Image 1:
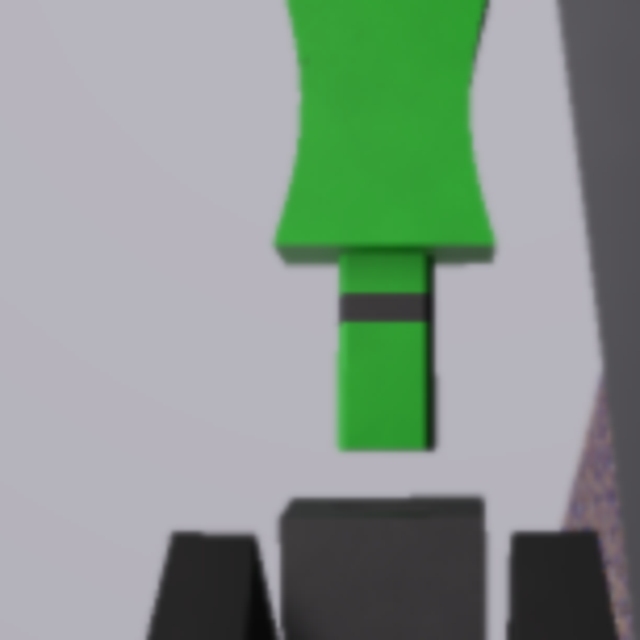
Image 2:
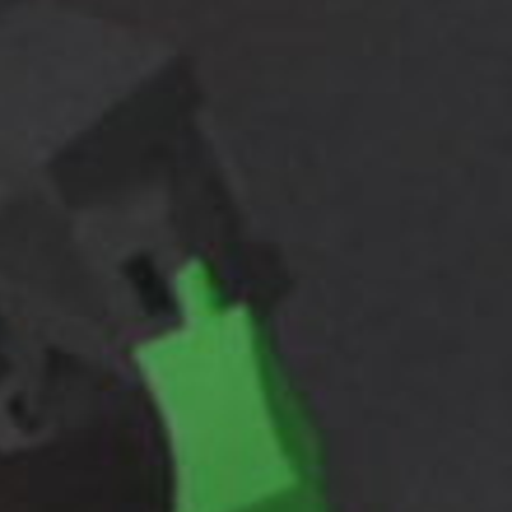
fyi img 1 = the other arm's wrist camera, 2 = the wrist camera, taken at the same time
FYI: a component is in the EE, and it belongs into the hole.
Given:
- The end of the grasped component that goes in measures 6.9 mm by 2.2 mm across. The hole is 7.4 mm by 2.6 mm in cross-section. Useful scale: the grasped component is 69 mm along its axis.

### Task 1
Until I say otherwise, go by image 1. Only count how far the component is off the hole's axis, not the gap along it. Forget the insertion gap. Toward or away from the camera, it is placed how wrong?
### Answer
Too far away from the camera

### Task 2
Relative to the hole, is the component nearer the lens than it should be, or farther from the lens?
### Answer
Farther

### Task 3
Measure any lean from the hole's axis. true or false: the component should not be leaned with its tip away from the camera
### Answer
false

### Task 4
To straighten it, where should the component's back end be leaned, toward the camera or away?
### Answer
It should be leaned toward the camera.

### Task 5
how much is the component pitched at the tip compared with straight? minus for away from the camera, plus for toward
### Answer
+10°
